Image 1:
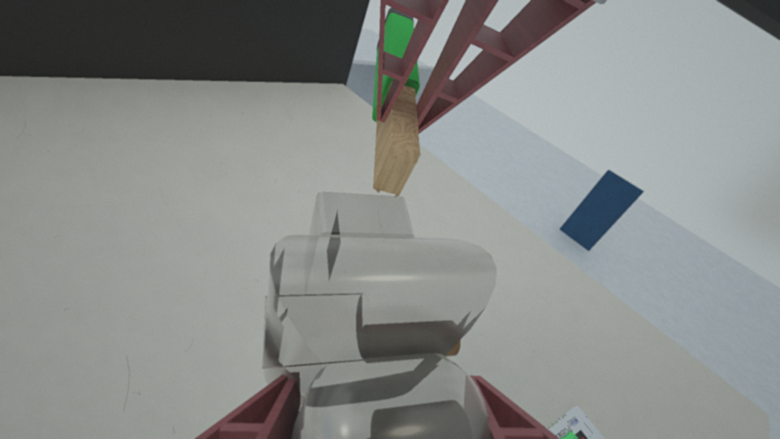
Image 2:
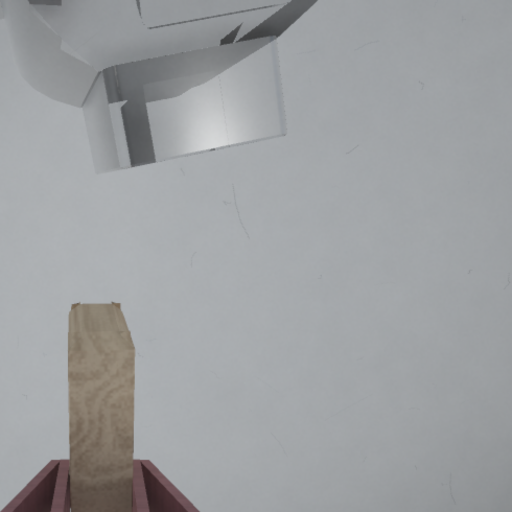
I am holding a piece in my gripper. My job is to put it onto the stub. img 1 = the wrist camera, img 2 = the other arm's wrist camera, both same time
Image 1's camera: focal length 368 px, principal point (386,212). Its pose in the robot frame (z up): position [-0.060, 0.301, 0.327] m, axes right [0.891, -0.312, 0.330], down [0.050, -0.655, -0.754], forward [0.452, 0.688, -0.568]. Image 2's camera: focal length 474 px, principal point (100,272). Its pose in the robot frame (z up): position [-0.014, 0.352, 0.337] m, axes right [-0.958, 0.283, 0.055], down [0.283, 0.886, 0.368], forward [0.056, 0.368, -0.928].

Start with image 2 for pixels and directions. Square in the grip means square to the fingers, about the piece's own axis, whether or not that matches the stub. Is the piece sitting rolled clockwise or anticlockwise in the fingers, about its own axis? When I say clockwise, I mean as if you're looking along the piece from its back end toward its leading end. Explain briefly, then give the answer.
Across its leading end, its midline runs from (105,172) to (241,144)
Square in the fingers, that would run from (110,171) to (232,146)
So it's rolled about 15° clockwise
=> Clockwise

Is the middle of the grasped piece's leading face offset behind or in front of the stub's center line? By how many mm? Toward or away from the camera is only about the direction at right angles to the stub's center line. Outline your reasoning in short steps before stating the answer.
Image 2: leading end at (174,158), stub at (98,316)
Image 1: leading end at (350,231), stub at (395,176)
Let g be the gap along the axis, d the offset away from image 2's camera, and s the offset to the right in image 2
s ≈ 11.1 mm
In image 2 it looks 23.2 mm out along the axis: 0.95 g + 0.31 d - 0.02 s = 23.2
In image 1 it looks -11.6 mm across the axis (right is positive): -0.47 d - 0.88 s = -11.6
Solving: g = 23.4 mm, d = 3.9 mm
=> Behind, 3.9 mm

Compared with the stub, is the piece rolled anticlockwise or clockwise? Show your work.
Across its leading end, its midline runs from (105,172) to (241,144)
Matched to the stub, that would run from (105,172) to (243,144)
So it's rolled about 4° anticlockwise
=> Anticlockwise

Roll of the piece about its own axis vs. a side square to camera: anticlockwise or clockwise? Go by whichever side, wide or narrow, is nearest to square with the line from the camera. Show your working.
Across its leading end, its midline runs from (105,172) to (241,144)
Square to the camera, that would run from (105,172) to (247,143)
So it's rolled about 16° anticlockwise
=> Anticlockwise

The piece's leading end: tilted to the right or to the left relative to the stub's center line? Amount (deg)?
Right, 11°
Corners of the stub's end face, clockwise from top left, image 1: (392,152), (418,159), (398,198), (374,192)
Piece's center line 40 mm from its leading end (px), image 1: (372,400)
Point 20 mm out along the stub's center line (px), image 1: (396,226)
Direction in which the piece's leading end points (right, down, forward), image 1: [-0.16, -0.77, 0.61]
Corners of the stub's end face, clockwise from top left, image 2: (71,301), (119,300), (131,334), (71,335)
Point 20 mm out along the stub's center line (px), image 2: (98,182)
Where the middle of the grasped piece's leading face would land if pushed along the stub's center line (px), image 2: (169,310)
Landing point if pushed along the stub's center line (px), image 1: (357,172)
